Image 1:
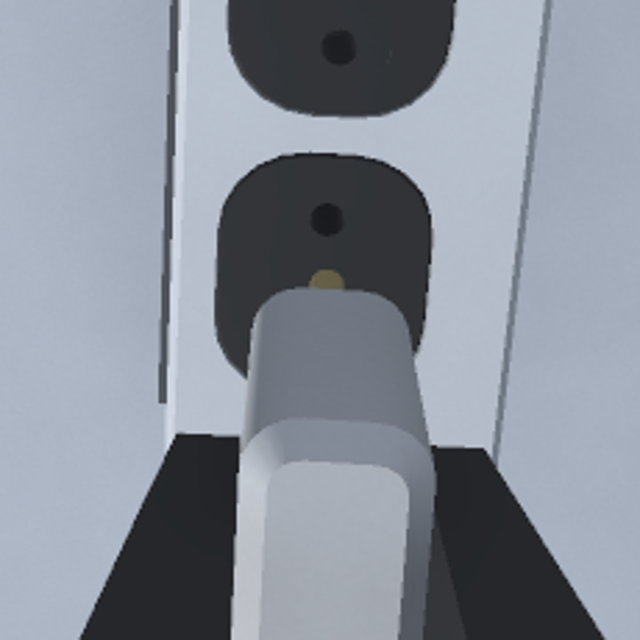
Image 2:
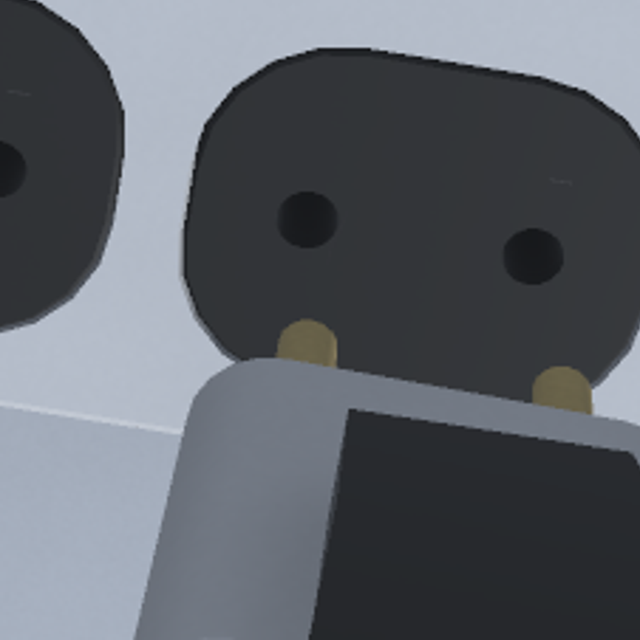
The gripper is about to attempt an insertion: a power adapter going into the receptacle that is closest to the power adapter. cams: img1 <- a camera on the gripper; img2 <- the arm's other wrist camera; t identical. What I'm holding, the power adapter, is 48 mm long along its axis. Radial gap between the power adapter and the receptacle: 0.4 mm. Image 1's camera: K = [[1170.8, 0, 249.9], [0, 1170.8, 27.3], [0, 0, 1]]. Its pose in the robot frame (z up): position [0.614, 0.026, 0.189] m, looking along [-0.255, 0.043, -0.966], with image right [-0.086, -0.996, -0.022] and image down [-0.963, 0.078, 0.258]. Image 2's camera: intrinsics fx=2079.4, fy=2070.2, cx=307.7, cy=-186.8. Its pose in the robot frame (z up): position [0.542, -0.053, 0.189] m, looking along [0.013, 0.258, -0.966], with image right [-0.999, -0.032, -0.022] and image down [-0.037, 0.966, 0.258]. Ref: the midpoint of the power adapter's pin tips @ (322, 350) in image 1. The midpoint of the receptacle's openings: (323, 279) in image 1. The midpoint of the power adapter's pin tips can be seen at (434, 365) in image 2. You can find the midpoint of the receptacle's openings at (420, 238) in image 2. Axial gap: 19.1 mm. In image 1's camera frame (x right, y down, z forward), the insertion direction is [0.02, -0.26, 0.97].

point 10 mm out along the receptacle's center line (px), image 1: (325, 312)
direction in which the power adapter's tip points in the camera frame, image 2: [0.08, -0.27, 0.96]
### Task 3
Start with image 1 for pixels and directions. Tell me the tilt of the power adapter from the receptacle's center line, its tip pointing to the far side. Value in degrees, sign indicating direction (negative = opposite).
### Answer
3
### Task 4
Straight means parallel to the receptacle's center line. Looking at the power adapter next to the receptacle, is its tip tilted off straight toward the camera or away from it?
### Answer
Its tip is tilted off away from the camera.
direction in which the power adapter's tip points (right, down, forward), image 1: [0.05, -0.21, 0.98]
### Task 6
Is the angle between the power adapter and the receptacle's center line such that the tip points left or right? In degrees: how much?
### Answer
right, 1°
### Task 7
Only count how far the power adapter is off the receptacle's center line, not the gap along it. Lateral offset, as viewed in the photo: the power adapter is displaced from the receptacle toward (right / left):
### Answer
Left
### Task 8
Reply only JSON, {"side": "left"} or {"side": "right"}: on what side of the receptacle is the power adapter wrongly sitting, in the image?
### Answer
{"side": "left"}
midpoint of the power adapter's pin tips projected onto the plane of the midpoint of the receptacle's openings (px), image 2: (426, 247)
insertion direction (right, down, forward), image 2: [0.02, -0.26, 0.97]
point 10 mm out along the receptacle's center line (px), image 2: (424, 296)
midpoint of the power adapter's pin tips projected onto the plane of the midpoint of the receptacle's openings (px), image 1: (317, 282)
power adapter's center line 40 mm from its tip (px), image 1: (328, 544)
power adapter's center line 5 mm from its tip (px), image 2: (433, 402)
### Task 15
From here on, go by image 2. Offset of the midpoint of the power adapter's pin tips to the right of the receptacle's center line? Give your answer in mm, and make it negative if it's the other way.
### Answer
0.4
